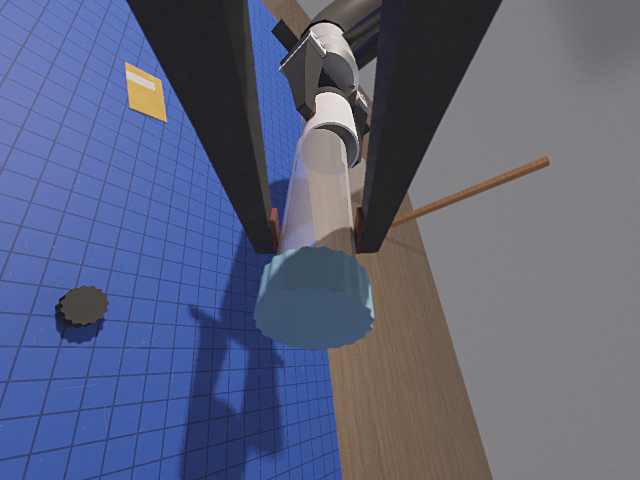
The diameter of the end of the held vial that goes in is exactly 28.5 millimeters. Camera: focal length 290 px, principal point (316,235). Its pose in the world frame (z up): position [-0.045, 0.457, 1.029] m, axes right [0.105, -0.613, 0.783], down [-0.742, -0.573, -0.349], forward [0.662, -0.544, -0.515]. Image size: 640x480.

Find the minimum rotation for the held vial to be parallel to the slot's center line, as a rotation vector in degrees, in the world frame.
[0, 1, 1]
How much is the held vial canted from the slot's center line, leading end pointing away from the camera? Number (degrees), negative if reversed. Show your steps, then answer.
Leading end at (320,153)
50 mm back along its center line: (318,209)
If it were straight, that would be at (321,209)
The difference has a component of 0.0 px toward the camera
At about 1.82 px/mm, that's 0.0 / 1.82 = 0.0 mm
Its rear end leans asin(0.0 / 50) = 0° that way
Answer: 0
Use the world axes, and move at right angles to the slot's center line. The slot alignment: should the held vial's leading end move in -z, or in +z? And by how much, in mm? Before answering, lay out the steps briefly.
Move right ≈ 5.3 mm, along [0.11, -0.57, 0.82]
Move away from the camera ≈ 2.8 mm, along [-0.07, -0.82, -0.56]
z: 5.3 × 0.82 + 2.8 × -0.56 = 2.8 mm
Answer: 2.8 mm +z
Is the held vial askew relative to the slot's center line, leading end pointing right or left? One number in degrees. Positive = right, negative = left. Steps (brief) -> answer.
Leading end at (320,153)
50 mm back along its center line: (318,209)
If it were straight, that would be at (321,209)
The difference has a component of 3.1 px left
At about 2.32 px/mm, that's 3.1 / 2.32 = 1.3 mm
Its rear end leans asin(1.3 / 50) = 1° that way, so its leading end points right
Answer: 1
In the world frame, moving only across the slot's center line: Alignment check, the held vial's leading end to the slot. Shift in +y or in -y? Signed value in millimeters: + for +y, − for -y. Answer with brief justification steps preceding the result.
Move right ≈ 5.3 mm, along [0.11, -0.57, 0.82]
Move away from the camera ≈ 2.8 mm, along [-0.07, -0.82, -0.56]
y: 5.3 × -0.57 + 2.8 × -0.82 = -5.3 mm
Answer: -5.3
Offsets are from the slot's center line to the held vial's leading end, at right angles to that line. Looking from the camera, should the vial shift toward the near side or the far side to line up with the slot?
Far side
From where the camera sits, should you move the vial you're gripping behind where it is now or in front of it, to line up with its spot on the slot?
Behind
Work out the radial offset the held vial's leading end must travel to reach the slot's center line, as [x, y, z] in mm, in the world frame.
[0.4, -5.3, 2.8]
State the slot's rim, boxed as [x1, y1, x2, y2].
[302, 124, 357, 175]
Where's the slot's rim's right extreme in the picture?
(357,149)
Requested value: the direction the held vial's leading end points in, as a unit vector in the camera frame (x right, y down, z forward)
[0.03, -0.69, 0.72]
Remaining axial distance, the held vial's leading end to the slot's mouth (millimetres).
6.8 mm
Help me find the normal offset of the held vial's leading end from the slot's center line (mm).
6.0
